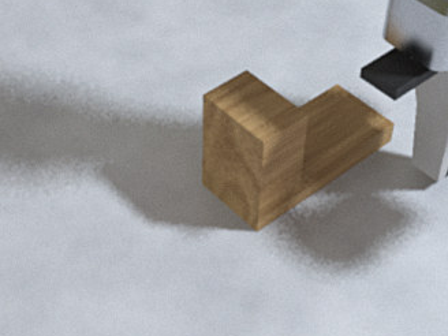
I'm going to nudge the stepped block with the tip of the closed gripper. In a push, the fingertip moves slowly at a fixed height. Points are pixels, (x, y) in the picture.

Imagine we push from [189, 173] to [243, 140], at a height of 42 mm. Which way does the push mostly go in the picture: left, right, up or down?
right

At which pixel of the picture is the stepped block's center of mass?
[276, 147]

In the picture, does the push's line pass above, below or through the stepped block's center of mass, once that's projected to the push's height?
Through it

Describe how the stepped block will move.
It slides along with almost no turn.
